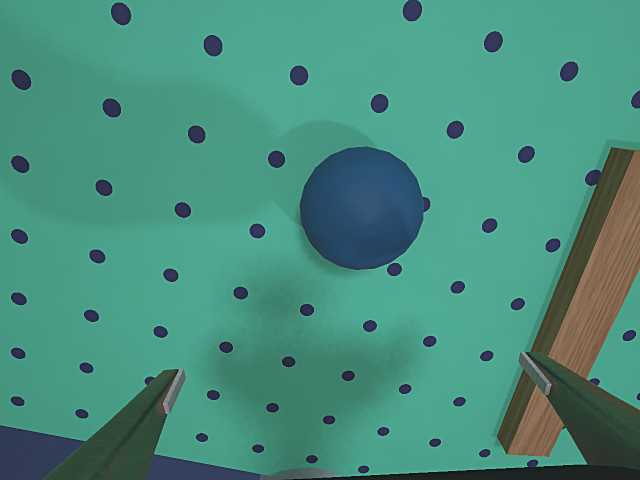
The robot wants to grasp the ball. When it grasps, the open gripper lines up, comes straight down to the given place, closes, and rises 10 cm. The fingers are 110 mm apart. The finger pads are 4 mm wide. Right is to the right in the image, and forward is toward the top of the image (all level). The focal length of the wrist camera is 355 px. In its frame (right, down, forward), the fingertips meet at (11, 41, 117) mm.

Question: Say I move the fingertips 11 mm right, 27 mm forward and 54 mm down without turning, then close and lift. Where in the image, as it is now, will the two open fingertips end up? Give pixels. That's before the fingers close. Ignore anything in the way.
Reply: (241, 237) and (490, 225)

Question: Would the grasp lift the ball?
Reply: No.

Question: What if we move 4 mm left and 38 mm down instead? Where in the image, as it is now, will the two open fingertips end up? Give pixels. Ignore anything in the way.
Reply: (204, 309) and (461, 297)

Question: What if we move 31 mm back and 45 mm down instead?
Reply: (225, 357) and (454, 346)
